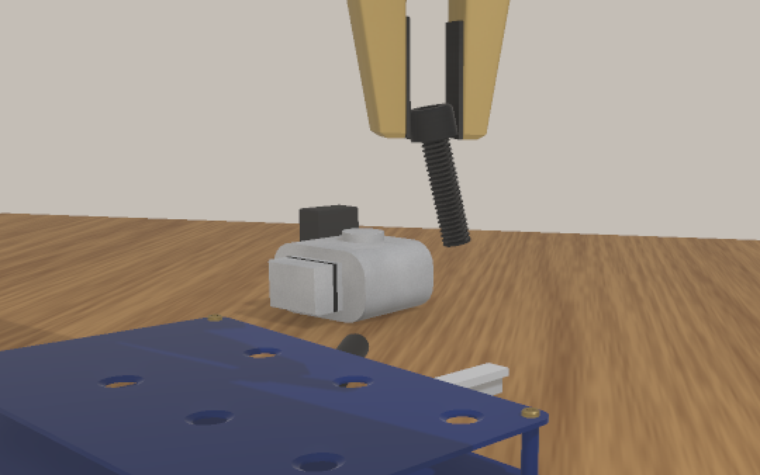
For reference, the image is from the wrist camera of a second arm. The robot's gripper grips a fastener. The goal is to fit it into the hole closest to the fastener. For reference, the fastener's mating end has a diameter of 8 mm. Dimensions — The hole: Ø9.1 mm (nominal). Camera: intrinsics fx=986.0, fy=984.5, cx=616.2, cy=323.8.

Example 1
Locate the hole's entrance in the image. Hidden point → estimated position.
(461, 416)

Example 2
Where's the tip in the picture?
(457, 243)

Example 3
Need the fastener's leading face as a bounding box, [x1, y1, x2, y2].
[443, 239, 471, 247]

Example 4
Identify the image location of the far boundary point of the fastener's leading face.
(456, 240)

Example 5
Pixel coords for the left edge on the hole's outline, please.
(445, 416)

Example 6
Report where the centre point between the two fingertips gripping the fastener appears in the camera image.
(428, 137)

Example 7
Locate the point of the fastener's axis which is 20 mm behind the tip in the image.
(441, 170)

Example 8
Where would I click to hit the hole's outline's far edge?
(461, 411)

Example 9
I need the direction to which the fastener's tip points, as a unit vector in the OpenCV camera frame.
[0.15, 0.93, 0.32]

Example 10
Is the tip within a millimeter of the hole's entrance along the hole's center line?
no

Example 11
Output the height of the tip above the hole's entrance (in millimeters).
48.0

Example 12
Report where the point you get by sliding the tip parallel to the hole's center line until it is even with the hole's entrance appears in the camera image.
(456, 411)

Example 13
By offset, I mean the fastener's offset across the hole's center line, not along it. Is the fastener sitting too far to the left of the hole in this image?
Yes

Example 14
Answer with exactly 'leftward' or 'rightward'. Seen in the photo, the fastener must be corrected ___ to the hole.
rightward

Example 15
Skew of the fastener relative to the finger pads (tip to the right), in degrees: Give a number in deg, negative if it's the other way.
13

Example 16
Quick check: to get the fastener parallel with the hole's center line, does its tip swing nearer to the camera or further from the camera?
nearer

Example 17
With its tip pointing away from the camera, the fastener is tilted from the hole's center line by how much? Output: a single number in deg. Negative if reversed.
4

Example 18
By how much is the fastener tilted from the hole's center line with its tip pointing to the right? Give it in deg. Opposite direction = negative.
12

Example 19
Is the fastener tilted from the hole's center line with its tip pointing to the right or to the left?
right

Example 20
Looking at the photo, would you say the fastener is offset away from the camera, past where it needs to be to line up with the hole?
Yes
